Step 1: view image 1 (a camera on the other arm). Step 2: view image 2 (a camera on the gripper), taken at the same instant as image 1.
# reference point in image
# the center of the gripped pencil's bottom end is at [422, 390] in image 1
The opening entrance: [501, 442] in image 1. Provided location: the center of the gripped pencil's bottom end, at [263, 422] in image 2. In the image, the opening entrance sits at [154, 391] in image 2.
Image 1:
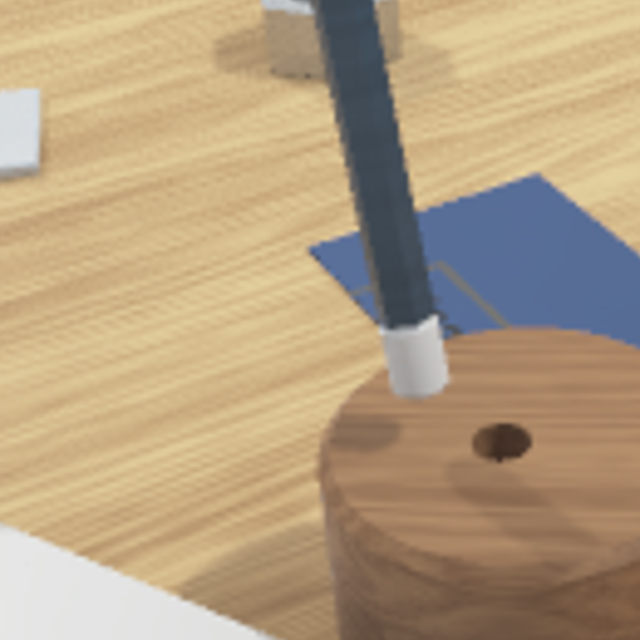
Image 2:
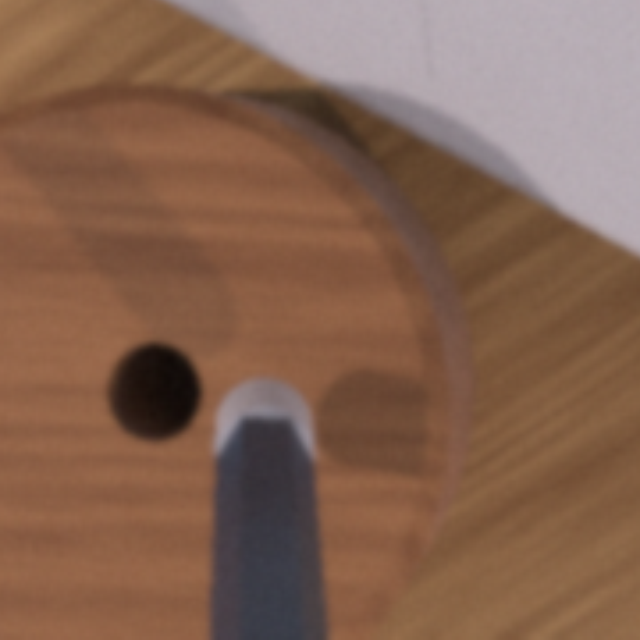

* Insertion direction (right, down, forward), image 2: [0.14, 0.20, 0.97]
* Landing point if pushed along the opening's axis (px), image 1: [426, 434]
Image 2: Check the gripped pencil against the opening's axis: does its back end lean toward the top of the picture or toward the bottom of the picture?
Down
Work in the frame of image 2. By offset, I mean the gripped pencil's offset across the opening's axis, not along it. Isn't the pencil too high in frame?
No
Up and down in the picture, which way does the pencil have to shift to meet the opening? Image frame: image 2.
Up
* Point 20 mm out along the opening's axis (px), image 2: [113, 410]
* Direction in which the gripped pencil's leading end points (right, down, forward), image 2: [0.01, 0.02, 1.00]
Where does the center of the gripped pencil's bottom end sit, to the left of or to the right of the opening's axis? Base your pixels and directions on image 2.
Right
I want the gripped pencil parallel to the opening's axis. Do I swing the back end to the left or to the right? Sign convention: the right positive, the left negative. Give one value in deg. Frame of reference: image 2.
-8
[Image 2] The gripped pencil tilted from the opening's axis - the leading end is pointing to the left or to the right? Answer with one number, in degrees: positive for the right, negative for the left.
-8
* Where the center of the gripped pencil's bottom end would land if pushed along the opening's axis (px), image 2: [274, 415]
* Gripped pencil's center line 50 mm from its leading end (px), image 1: [348, 33]
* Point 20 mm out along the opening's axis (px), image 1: [494, 320]
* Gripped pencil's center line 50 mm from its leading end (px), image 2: [268, 627]
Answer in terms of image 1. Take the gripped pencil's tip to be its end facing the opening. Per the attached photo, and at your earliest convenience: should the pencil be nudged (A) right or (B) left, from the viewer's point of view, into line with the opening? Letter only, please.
A
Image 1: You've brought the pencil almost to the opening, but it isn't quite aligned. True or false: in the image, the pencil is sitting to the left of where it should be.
True
